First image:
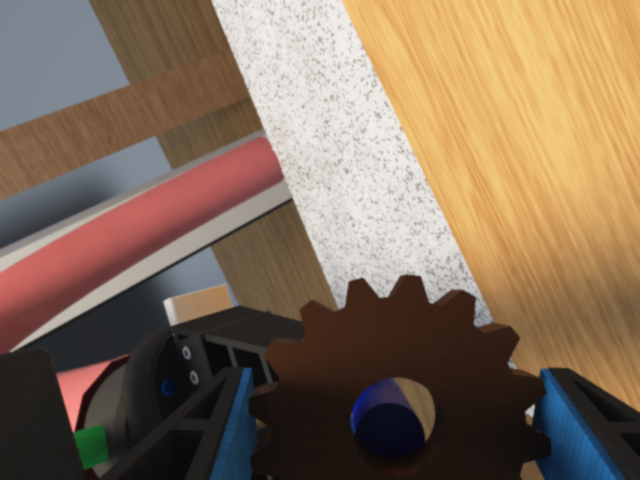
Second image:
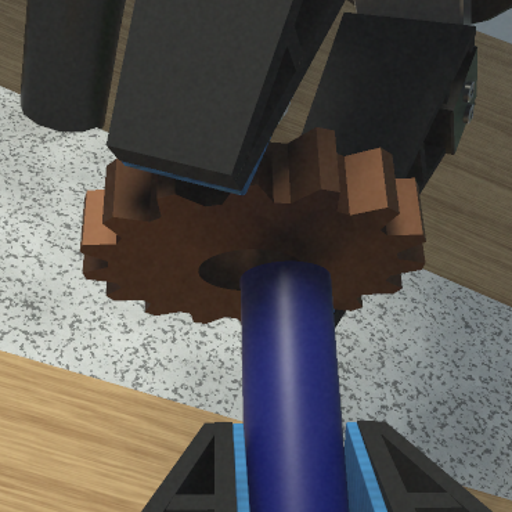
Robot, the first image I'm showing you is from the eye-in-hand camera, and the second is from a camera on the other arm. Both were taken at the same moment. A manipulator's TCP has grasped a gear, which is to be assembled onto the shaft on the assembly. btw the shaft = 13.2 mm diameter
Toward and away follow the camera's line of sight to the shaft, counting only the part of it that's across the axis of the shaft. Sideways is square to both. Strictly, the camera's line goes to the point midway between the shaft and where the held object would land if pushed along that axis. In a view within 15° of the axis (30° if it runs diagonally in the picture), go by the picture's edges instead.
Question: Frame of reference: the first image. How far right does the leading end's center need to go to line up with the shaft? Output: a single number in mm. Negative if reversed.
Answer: -2.0
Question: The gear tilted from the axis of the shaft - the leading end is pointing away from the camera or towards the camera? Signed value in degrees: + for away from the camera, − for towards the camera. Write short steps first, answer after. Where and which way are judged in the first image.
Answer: Leading end at (391, 412)
10 mm back along its center line: (398, 428)
If it were straight, that would be at (398, 428)
The difference has a component of 0.0 px towards the camera
At about 6.31 px/mm, that's 0.0 / 6.31 = 0.0 mm
Its rear end leans asin(0.0 / 10) = 0° that way
Answer: 0
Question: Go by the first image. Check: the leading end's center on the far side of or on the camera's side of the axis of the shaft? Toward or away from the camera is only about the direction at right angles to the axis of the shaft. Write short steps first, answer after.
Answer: The first image: leading end at (391, 412), shaft at (390, 438)
The second image: leading end at (250, 271), shaft at (285, 279)
Let g be the gap along the axis, d the offset away from the first image's camera, and s the offset to the right in the first image
s ≈ 2.0 mm
In the first image it looks -4.0 mm out along the axis: 0.3 g + 0.95 d - 0.03 s = -4.0
In the second image it looks 1.4 mm out along the axis: 0.93 g - 0.05 d - 0.38 s = 1.4
Solving: g = 2.1 mm, d = -4.8 mm
Answer: Camera's side
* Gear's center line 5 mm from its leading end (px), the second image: (250, 241)
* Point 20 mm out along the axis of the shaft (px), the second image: (279, 162)
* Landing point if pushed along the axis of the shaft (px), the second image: (251, 284)
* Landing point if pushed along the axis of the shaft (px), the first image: (390, 410)
